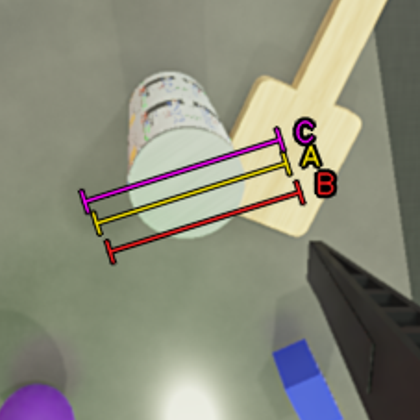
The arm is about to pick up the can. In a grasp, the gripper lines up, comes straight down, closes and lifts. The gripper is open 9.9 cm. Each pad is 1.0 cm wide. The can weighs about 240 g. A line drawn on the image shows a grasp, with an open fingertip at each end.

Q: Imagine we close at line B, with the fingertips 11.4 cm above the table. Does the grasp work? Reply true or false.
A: false
